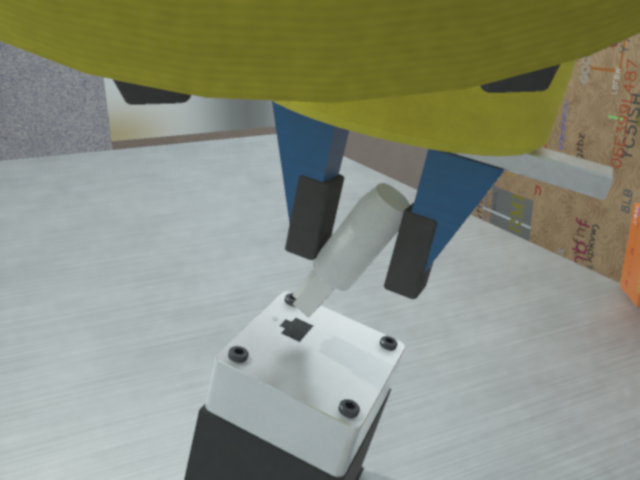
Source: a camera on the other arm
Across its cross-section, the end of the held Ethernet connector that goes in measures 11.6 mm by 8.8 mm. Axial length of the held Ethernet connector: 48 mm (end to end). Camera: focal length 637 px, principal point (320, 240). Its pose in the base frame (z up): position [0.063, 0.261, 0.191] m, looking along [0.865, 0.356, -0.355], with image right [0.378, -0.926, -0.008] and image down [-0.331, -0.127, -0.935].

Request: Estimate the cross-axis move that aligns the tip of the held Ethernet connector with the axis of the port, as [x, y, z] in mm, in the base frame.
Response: [-0.8, 0.9, 0.2]
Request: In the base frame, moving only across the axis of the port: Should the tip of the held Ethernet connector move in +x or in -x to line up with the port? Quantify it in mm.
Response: -x, 0.8 mm
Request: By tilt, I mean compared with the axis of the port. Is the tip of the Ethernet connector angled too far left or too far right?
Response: Too far left
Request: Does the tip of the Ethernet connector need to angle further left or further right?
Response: Further right
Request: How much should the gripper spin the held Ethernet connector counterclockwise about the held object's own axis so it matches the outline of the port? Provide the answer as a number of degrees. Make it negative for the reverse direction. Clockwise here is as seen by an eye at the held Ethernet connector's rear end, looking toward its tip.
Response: 2.5
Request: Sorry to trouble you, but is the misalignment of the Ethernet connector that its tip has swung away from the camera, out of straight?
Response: Yes
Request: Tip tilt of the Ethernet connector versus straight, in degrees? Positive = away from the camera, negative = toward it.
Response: +8.4°
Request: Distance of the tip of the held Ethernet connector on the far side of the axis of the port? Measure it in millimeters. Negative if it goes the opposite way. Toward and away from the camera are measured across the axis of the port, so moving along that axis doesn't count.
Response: 0.5
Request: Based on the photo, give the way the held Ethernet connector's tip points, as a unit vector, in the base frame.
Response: [0.05, 0.57, -0.82]
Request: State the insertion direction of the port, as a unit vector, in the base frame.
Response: [0.00, 0.27, -0.96]
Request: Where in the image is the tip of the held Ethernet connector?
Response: (308, 303)
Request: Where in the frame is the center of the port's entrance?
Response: (297, 329)
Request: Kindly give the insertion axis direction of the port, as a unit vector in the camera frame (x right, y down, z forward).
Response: [-0.24, 0.86, 0.44]
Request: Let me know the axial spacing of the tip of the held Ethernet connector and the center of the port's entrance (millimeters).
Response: 10.3 mm
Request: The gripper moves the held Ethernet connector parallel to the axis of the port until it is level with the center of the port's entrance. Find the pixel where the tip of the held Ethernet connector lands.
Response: (301, 329)
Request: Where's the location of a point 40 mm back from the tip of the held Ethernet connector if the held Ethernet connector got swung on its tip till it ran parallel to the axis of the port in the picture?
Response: (340, 191)
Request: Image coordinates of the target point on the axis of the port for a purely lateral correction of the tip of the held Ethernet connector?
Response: (304, 303)
